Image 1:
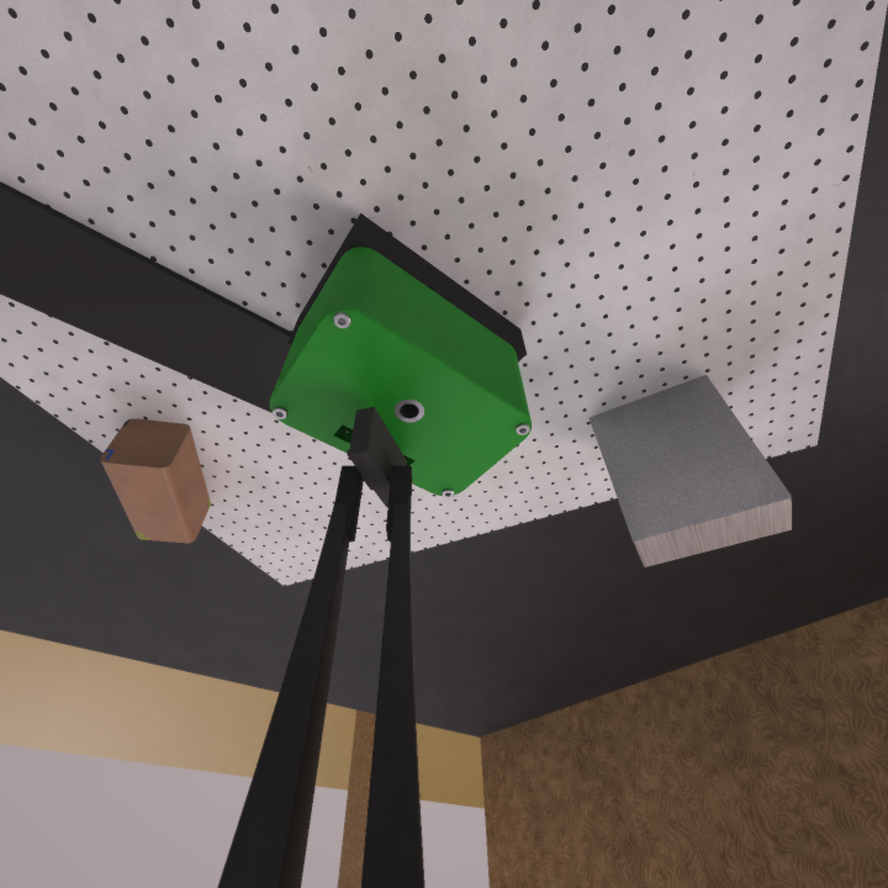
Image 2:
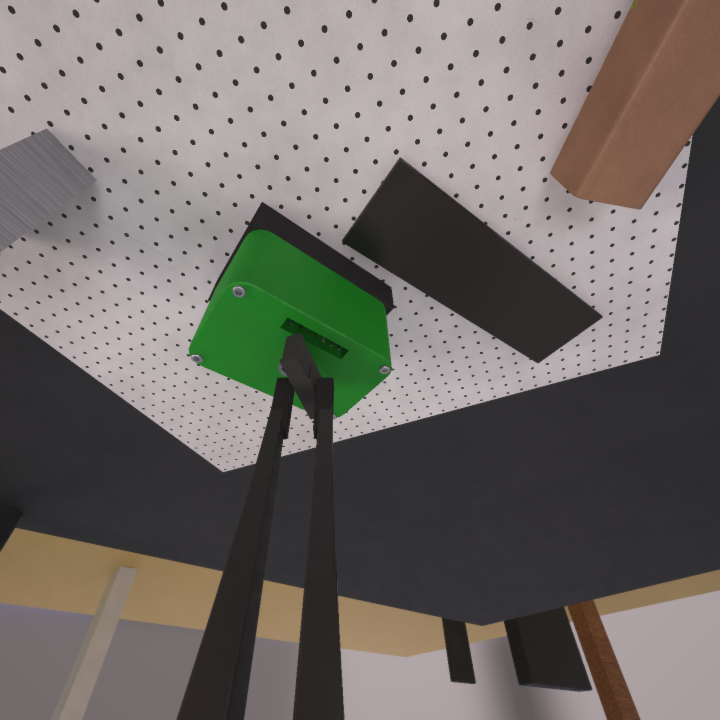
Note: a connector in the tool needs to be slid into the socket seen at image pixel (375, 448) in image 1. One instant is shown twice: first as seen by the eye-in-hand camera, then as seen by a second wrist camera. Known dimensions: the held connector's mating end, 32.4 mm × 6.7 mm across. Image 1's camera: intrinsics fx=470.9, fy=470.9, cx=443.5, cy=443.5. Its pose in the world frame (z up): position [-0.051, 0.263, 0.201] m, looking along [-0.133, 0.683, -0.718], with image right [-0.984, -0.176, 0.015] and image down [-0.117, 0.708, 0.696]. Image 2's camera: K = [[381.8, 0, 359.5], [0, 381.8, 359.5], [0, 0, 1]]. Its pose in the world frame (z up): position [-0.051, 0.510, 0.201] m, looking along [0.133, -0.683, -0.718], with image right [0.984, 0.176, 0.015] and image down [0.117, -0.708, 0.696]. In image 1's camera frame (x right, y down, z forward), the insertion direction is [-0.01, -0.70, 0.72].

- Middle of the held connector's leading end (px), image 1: (383, 436)
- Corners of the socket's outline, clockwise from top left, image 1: (342, 424), (415, 460), (405, 470), (333, 435)
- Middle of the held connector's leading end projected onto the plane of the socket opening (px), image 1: (384, 428)
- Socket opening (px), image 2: (315, 339)

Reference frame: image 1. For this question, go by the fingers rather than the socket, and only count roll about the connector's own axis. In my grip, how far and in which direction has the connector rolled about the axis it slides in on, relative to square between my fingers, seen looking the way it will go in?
18° counterclockwise

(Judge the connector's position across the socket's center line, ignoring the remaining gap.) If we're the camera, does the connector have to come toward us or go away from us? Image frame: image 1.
away from us

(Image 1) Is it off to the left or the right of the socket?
right
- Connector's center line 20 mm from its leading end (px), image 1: (378, 481)

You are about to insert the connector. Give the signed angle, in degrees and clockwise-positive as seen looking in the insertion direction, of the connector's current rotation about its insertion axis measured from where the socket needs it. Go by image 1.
+36°
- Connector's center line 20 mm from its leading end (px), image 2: (303, 390)
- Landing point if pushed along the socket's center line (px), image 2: (308, 356)

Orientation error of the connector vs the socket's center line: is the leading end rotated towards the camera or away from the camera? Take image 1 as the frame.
Towards

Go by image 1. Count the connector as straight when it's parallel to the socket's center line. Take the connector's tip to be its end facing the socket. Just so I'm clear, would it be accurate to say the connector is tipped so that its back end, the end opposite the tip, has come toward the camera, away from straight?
No
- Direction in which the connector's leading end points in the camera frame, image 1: [0.01, -0.78, 0.62]
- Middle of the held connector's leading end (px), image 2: (307, 362)
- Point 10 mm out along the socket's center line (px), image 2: (314, 354)

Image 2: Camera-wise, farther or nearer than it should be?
Farther

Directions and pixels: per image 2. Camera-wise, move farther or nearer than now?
Nearer

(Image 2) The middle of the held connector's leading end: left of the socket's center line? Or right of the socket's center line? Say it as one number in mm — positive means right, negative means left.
-2.6

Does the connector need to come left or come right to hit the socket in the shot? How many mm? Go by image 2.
Right, 2.6 mm

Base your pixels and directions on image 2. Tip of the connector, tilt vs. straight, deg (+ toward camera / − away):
-8°

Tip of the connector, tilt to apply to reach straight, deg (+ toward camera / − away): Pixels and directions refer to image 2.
8°
